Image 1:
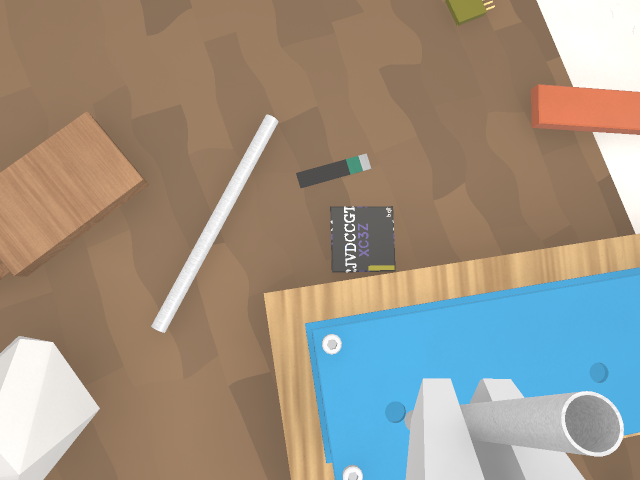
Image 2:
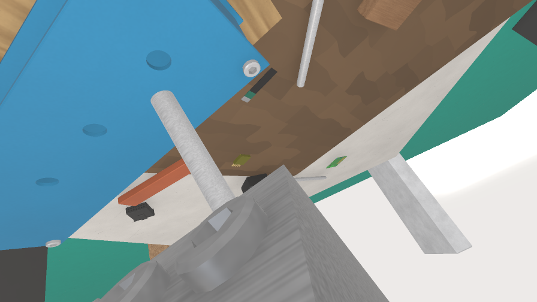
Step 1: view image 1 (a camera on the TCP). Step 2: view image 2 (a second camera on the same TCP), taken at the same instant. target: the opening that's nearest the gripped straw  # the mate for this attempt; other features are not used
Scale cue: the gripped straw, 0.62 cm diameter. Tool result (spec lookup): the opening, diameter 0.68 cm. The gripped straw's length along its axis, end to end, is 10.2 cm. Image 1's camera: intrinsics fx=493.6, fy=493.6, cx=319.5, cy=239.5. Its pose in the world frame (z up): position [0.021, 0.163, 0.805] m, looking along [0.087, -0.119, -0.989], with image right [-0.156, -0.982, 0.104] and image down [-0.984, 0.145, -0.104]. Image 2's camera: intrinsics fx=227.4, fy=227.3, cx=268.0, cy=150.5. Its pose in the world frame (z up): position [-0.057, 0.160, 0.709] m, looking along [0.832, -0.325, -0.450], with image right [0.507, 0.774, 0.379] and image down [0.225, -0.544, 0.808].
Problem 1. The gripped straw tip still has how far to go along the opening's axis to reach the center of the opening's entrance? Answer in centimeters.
1.4 cm

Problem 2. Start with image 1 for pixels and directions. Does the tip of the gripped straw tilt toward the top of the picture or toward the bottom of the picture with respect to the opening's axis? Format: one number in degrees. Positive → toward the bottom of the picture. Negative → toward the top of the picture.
14

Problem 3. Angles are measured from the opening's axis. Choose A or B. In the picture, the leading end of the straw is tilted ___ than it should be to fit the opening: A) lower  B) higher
A

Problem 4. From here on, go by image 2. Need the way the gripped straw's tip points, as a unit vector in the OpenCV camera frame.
[-0.55, -0.80, 0.24]

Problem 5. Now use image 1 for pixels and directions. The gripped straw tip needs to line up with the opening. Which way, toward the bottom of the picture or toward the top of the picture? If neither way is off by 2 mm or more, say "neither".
neither

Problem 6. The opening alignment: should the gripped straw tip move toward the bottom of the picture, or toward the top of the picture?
down

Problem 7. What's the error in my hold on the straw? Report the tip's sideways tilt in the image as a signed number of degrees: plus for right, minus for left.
6°

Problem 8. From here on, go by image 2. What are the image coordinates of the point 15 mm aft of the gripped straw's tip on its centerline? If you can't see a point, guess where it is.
(187, 142)

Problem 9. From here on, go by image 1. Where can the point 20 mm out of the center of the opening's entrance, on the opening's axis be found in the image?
(413, 429)

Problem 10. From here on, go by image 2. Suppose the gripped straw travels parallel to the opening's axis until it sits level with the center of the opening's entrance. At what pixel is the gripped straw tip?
(154, 66)

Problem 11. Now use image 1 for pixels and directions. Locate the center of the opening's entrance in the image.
(395, 412)

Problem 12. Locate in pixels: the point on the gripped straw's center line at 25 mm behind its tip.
(432, 421)

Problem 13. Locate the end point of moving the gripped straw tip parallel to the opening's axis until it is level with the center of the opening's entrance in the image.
(402, 410)

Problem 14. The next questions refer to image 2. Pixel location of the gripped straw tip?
(162, 98)

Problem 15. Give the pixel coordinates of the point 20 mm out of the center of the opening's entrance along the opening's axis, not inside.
(171, 110)

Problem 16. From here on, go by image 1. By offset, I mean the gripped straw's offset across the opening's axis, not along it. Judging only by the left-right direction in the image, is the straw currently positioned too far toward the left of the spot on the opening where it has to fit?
No

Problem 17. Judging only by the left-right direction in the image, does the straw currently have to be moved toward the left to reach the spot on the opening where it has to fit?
Yes

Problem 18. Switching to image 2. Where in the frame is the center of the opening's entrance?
(159, 60)

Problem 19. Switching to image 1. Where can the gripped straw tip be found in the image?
(415, 420)

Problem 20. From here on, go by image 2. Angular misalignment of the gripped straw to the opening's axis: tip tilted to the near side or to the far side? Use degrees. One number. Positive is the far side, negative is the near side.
-8

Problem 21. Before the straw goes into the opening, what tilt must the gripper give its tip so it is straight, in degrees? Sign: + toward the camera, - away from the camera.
-8°

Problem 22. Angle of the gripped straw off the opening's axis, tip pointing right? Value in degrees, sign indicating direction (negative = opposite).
-13

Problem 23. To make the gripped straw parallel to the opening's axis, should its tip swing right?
yes

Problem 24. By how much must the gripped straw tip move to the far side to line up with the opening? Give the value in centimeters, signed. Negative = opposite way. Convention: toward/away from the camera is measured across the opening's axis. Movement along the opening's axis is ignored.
-0.2

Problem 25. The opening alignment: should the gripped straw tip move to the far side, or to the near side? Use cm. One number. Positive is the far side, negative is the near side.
-0.2
